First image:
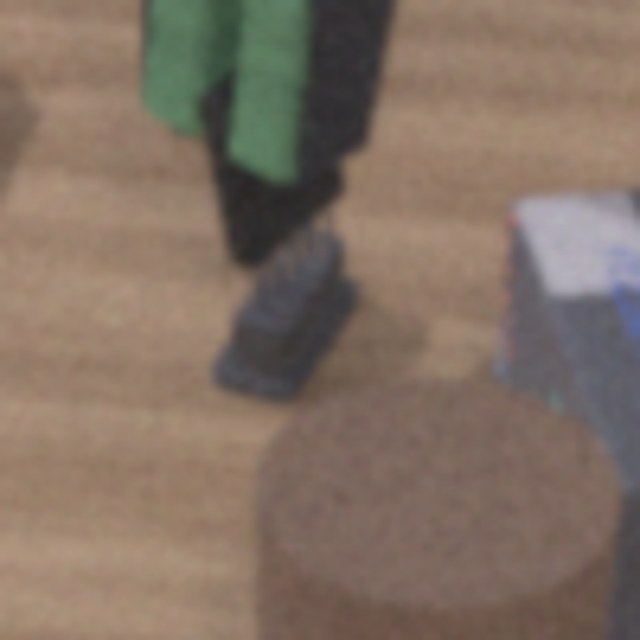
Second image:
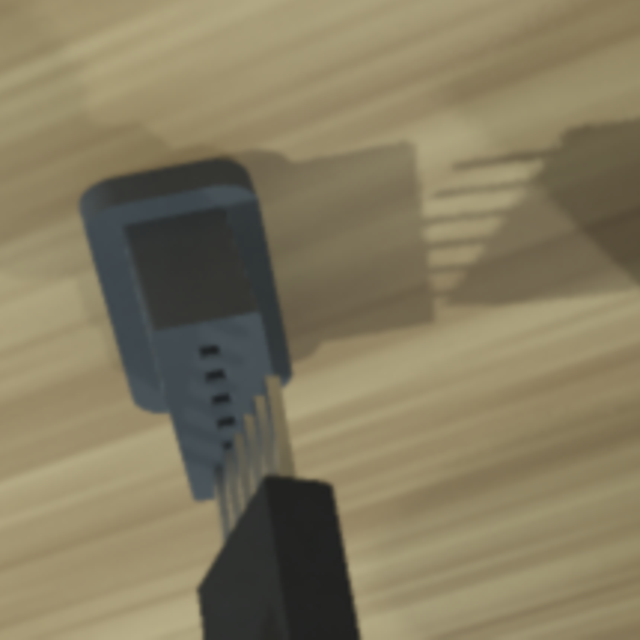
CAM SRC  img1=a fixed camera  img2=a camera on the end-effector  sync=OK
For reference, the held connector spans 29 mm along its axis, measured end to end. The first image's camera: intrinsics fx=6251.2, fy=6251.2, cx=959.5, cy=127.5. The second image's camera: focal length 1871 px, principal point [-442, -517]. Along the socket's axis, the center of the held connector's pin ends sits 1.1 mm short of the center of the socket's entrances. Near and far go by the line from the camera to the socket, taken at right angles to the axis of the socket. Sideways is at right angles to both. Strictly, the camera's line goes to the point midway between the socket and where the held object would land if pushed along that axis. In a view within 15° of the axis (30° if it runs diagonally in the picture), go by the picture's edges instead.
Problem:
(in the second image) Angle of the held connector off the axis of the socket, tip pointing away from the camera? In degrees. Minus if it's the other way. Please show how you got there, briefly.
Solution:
If it were straight, the held connector would be seen about 62° from end-on
It's seen about 67° from end-on
Its rear end leans 67 - 62 = 5° further from the camera, so its tip points nearer to the camera
=> -5

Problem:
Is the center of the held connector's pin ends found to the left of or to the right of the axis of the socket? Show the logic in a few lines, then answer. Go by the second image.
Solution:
Tip at [244, 427], socket at [225, 412]
Gap along the axis ≈ 1.1 mm
Pushed straight in, it lands at [238, 408]
Its miss has a component of 13.3 px to the right
Scale that way ≈ 17.59 px/mm
Offset = 13.3 / 17.59 = 0.8 mm
=> right

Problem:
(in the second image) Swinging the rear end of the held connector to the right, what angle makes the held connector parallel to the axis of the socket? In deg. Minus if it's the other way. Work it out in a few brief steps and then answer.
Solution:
Tip at [244, 427]
10 mm back along its center line: [273, 619]
If it were straight, that would be at [301, 609]
The difference has a component of 29.8 px to the left
At about 19.19 px/mm, that's 29.8 / 19.19 = 1.6 mm
Its rear end leans asin(1.6 / 10) = 9° that way, so its tip points to the right
=> 9

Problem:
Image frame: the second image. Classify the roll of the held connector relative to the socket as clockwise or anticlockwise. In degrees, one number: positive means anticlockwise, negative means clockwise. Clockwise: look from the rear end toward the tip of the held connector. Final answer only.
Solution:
-18
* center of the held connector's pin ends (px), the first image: [296, 270]
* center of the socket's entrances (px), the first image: [289, 277]
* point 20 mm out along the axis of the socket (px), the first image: [295, 128]
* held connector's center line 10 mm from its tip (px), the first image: [283, 199]
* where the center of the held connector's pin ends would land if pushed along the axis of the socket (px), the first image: [296, 278]
